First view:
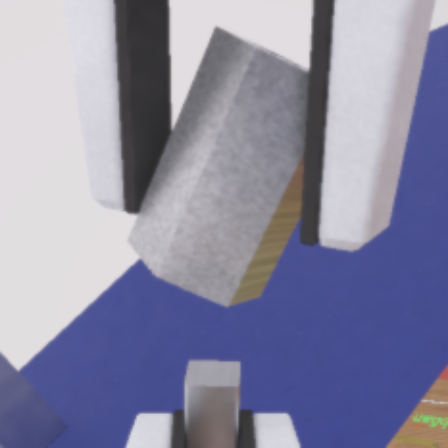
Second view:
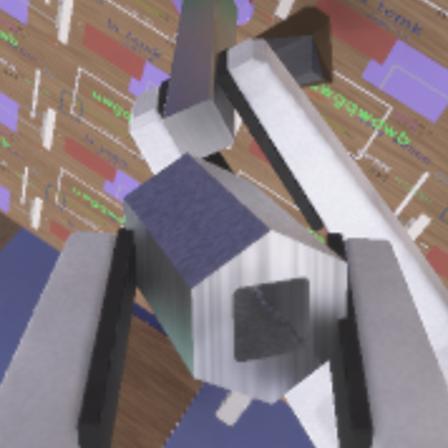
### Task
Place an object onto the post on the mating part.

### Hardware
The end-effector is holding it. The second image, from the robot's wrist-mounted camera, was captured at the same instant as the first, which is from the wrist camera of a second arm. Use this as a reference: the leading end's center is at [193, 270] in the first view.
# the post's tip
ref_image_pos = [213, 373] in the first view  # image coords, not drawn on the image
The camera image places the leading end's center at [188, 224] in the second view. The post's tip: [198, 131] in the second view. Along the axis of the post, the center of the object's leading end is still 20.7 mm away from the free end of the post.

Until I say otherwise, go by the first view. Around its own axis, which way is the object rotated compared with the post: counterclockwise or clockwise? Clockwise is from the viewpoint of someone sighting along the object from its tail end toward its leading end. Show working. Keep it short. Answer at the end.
Across its leading end, its midline runs from [146, 240] to [244, 302]
Matched to the post, that would run from [136, 245] to [250, 295]
So it's rolled about 27° clockwise
Answer: clockwise
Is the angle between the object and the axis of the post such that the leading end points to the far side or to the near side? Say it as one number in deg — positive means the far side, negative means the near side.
0
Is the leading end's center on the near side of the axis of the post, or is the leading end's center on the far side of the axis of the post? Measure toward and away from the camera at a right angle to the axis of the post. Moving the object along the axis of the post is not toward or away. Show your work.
The first view: leading end at [193, 270], post at [213, 373]
The second view: leading end at [188, 224], post at [198, 131]
Let g be the gap along the axis, d the offset away from the first view's camera, and s the offset to the right in the first view
s ≈ -3.2 mm
In the first view it looks 16.4 mm out along the axis: 0.88 g + 0.47 d + 0.01 s = 16.4
In the second view it looks 14.2 mm out along the axis: 0.47 g - 0.72 d - 0.51 s = 14.2
Solving: g = 20.8 mm, d = -3.9 mm
Answer: near side
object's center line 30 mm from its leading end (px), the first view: [276, 91]
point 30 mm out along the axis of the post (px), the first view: [213, 207]
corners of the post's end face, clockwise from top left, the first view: [189, 360], [240, 361], [239, 387], [183, 385]
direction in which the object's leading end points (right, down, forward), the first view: [-0.41, 0.83, 0.38]
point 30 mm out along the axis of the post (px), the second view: [189, 230]
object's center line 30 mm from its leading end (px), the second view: [258, 304]
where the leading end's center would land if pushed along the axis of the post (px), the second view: [194, 157]
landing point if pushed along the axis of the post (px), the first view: [194, 383]
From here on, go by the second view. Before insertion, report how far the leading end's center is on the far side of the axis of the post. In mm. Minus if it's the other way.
5.1
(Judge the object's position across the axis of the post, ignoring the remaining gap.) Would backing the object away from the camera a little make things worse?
Yes
